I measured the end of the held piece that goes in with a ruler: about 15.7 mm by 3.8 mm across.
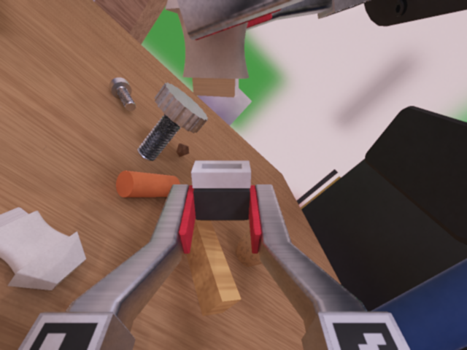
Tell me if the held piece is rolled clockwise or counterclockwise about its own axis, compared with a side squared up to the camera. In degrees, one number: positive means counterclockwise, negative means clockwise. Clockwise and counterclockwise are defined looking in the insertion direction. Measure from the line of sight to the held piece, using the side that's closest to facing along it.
-23

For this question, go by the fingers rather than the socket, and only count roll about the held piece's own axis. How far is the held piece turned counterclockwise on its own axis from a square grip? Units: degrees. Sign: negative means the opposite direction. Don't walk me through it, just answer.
-20

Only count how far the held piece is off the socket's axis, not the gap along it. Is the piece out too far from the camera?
Yes

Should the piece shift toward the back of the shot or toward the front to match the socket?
Toward the front

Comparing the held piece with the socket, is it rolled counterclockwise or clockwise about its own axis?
Clockwise

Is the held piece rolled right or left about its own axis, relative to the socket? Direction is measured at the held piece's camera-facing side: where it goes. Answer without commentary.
Left

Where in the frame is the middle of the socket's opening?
x=221, y=166

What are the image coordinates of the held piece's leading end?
x=215, y=95

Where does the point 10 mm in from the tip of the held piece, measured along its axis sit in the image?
x=214, y=64

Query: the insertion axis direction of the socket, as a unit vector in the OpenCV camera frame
[0.00, 0.88, 0.48]

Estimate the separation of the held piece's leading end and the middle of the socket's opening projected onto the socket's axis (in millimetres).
26.5

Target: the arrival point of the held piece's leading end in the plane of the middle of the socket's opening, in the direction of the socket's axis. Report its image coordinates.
x=217, y=163
